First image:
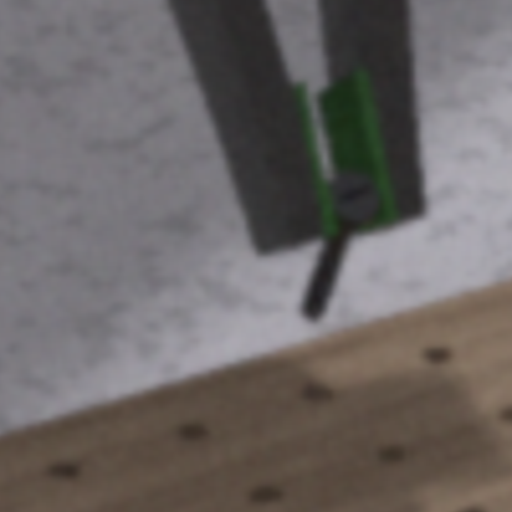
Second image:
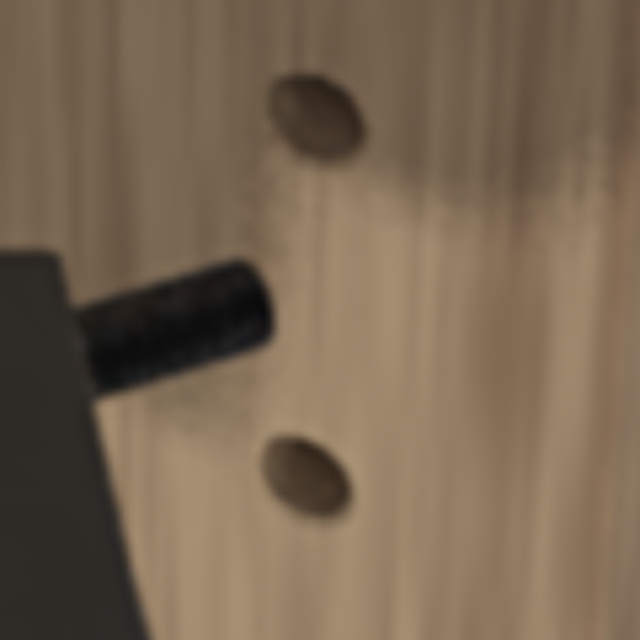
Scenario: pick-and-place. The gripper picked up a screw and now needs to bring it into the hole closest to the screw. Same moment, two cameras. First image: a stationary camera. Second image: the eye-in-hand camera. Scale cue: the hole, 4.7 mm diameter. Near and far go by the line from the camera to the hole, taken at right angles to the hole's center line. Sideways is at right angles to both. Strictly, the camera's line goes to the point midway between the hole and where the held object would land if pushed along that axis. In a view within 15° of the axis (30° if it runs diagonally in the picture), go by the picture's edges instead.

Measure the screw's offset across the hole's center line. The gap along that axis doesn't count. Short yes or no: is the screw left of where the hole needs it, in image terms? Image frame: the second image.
No
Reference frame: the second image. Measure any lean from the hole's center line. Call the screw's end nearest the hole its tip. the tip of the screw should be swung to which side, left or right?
left
